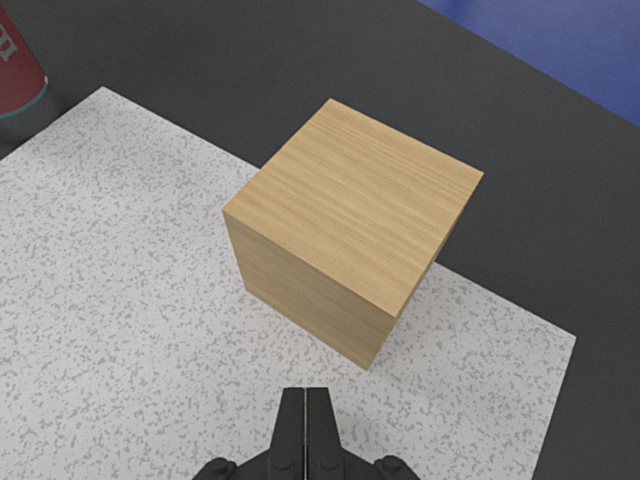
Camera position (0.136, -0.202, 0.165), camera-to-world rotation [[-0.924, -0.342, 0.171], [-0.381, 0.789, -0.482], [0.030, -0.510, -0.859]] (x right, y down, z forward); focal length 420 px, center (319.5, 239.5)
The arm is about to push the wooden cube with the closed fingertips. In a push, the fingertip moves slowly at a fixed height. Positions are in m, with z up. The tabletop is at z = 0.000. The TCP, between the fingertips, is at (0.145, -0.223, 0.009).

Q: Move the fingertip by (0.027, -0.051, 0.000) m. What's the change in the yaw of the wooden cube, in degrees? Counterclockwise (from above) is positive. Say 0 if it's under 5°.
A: -29

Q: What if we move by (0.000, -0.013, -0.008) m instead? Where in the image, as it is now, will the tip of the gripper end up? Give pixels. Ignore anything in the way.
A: (319, 382)

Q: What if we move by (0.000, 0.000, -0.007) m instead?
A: (306, 415)
